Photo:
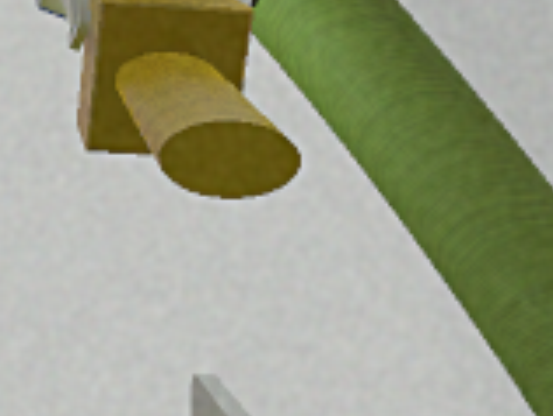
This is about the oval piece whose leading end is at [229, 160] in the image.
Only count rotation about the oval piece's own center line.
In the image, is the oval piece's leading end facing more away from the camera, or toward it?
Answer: Toward
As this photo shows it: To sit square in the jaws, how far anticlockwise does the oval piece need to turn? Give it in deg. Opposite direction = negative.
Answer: -16
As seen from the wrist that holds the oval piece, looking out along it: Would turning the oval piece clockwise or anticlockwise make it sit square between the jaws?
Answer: Anticlockwise
